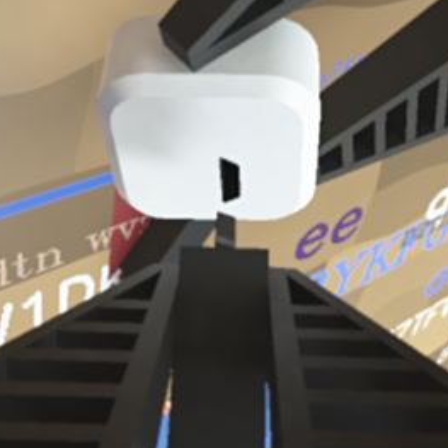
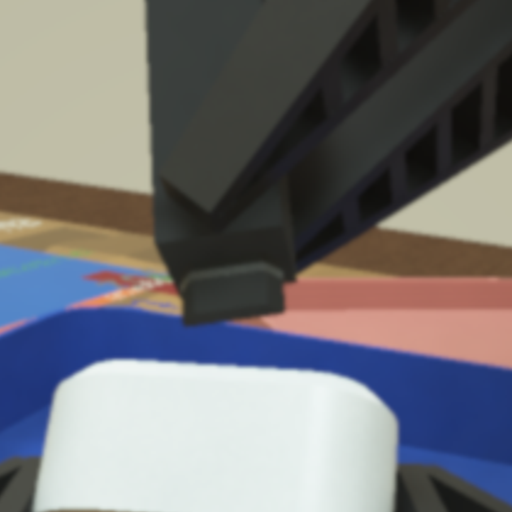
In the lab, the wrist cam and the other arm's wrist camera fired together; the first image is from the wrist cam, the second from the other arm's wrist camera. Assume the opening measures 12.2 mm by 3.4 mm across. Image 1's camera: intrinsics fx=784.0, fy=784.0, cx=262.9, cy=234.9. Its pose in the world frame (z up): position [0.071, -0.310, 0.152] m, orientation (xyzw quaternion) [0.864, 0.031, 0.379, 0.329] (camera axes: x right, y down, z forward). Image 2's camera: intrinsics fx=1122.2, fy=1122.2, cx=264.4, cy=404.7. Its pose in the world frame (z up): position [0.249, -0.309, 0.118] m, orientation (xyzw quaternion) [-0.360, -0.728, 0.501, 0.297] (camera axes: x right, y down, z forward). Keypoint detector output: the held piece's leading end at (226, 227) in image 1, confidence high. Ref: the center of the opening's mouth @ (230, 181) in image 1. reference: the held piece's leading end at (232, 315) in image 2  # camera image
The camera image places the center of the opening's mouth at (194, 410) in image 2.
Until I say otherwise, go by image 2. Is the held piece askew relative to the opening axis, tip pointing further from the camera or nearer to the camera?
nearer
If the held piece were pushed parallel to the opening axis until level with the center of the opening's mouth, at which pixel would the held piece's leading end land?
(218, 412)
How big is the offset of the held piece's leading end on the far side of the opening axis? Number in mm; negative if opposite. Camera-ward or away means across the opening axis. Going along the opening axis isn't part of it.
-0.6
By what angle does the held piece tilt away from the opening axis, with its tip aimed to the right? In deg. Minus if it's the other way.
10.4
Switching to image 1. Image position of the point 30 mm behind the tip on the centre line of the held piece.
(218, 418)
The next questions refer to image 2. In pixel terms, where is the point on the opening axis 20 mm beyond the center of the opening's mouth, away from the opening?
(217, 249)
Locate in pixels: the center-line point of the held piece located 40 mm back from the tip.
(212, 31)
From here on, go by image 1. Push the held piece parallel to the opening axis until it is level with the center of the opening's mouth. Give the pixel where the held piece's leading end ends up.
(230, 170)
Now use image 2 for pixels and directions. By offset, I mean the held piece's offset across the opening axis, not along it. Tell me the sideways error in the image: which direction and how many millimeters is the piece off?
Right, 2.6 mm
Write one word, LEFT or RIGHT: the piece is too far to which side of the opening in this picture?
RIGHT
